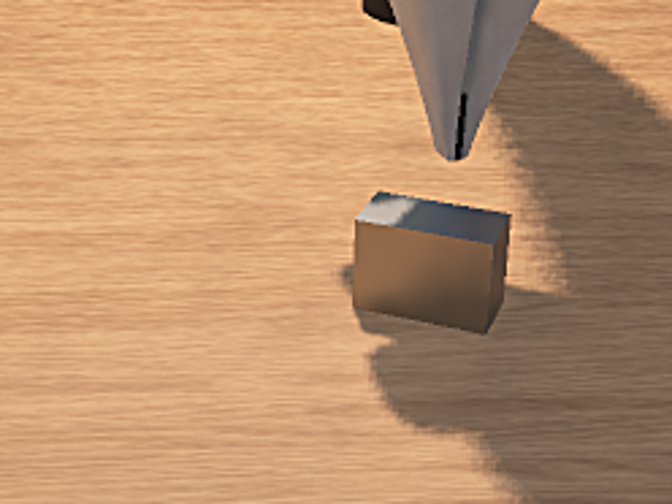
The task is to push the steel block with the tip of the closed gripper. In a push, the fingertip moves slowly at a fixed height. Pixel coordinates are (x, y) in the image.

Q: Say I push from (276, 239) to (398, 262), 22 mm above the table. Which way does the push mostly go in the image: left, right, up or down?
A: right

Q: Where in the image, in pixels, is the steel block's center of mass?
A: (430, 261)

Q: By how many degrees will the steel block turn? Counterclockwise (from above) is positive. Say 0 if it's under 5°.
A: 17
